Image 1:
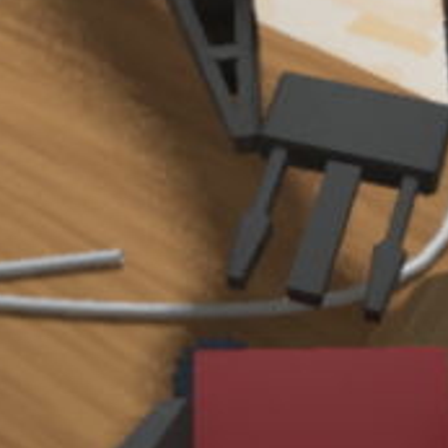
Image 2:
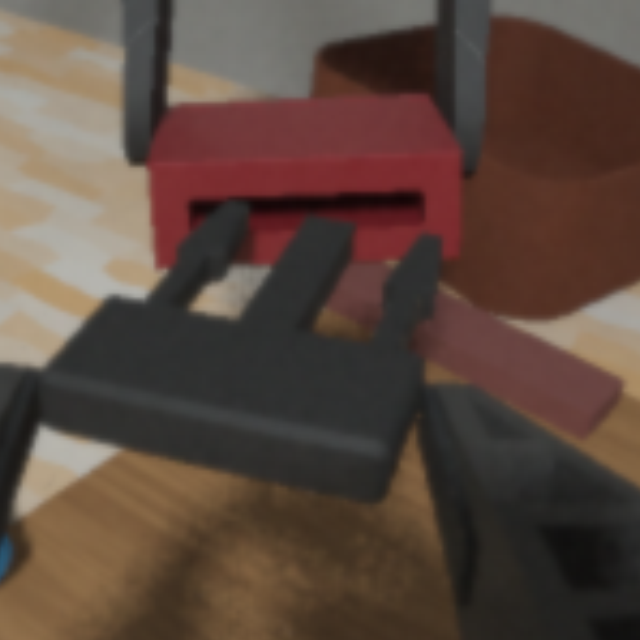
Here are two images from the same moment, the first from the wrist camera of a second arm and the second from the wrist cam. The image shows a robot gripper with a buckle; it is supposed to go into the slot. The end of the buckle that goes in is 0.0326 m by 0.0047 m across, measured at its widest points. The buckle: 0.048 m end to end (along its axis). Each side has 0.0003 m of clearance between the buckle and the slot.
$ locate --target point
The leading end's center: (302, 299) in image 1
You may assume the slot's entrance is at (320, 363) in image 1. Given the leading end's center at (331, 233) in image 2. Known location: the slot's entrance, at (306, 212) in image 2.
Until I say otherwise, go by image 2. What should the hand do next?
Tilt the buckle's back end 19° right and 3° towards the camera, pivoting on its leading end. Roll it 5° counterclockwise, as seen from its back end. Move the buckle 3 mm left and 1 mm away from the camera. Then guide it straight in.
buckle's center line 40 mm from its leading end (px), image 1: (358, 129)
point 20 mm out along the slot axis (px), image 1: (315, 262)
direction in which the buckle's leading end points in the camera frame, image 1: [-0.27, 0.89, -0.36]
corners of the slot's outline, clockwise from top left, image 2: (187, 199), (424, 189), (424, 225), (189, 235)
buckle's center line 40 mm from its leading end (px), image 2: (229, 397)
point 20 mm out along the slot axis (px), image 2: (313, 265)
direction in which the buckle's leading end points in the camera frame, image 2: [0.33, -0.42, 0.85]
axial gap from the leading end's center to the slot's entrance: 12 mm
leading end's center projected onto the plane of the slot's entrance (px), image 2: (326, 204)
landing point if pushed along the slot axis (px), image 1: (305, 361)
